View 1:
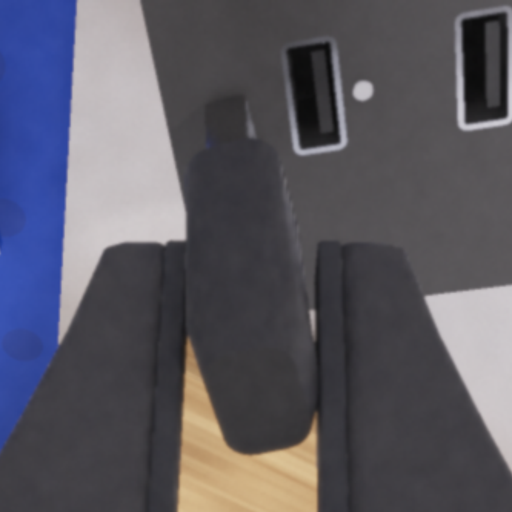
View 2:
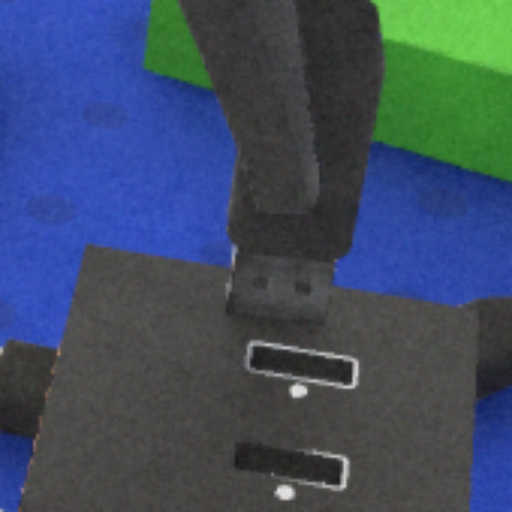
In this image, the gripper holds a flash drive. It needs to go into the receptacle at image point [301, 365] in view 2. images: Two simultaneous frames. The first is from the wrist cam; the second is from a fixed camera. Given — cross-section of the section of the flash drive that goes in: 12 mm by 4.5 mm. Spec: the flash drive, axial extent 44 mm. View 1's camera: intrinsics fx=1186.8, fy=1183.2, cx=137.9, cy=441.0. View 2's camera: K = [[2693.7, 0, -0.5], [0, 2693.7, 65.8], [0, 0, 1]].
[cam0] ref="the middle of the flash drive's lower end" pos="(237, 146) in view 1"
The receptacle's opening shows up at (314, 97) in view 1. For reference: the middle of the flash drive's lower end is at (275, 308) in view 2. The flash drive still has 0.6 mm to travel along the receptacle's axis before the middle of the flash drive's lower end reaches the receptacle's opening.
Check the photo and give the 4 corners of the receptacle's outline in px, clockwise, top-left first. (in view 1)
(285, 48), (330, 40), (341, 144), (299, 150)
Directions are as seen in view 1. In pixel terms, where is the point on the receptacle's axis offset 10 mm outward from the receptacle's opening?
(318, 143)
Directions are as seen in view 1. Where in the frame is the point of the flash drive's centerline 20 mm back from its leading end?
(245, 244)
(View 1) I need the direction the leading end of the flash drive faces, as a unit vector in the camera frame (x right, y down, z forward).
[0.02, -0.67, 0.74]
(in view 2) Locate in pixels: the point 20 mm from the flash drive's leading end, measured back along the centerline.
(297, 180)
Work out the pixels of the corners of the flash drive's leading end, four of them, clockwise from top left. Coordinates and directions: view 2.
(226, 291), (324, 302), (324, 326), (225, 315)
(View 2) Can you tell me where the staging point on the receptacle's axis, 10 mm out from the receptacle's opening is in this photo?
(313, 299)
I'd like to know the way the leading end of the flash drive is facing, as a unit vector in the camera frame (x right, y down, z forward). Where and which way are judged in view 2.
[-0.07, 0.80, 0.59]
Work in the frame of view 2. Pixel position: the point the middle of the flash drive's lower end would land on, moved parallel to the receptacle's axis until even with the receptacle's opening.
(274, 312)
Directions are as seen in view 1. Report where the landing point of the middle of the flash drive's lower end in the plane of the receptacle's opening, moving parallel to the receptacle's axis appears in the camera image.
(237, 143)
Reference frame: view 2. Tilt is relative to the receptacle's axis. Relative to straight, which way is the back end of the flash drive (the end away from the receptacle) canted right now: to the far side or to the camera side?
Camera side
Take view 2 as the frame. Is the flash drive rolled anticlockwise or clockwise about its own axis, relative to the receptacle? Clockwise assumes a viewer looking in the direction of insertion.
anticlockwise
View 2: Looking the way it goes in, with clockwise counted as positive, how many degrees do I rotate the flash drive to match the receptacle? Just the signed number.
+5
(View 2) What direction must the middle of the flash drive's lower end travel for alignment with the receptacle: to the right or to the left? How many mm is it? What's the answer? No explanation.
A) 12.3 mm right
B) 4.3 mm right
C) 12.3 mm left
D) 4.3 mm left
B
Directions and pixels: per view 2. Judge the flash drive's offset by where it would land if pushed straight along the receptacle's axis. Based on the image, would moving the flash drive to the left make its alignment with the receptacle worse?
Yes
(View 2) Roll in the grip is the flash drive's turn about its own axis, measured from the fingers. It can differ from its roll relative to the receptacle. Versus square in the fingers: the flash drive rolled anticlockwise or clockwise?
anticlockwise
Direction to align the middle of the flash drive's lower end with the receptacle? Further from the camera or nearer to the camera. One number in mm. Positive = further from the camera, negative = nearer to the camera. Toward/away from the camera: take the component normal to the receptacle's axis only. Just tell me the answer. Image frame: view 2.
-8.9
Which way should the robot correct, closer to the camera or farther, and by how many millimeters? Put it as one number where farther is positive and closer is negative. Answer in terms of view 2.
-8.9 mm
